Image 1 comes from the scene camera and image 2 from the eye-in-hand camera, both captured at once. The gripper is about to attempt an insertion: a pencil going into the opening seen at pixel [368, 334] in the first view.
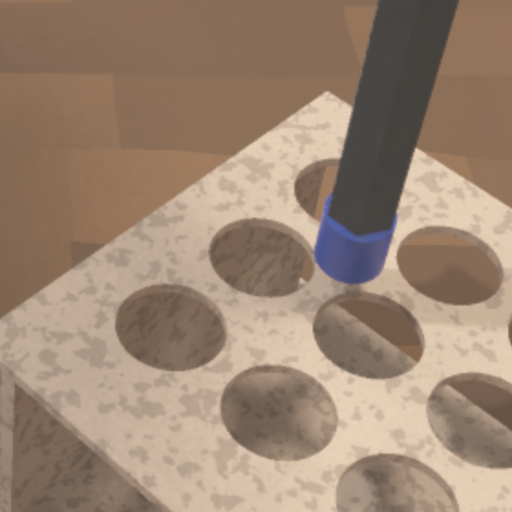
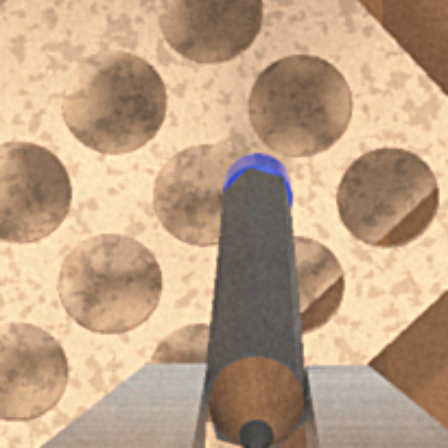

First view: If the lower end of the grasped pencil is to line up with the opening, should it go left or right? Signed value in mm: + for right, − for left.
5.5
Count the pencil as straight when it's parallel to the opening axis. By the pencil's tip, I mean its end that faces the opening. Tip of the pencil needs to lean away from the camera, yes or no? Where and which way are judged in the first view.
No
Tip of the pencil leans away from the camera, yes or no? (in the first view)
Yes
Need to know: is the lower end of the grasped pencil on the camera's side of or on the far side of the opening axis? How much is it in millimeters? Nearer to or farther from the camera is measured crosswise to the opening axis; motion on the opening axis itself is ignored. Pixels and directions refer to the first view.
Far side, 5.9 mm
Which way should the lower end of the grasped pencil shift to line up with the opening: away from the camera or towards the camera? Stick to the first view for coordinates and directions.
Towards
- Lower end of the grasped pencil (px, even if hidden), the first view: [348, 259]
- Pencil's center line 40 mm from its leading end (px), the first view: [400, 62]
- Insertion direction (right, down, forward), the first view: [-0.06, 0.73, 0.69]
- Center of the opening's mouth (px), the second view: [205, 195]
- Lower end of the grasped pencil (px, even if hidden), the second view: [257, 185]
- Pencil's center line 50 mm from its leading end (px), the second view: [257, 264]
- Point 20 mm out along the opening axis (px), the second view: [213, 226]
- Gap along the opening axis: 7.5 mm
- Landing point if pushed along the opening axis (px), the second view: [253, 174]
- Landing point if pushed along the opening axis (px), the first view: [339, 294]
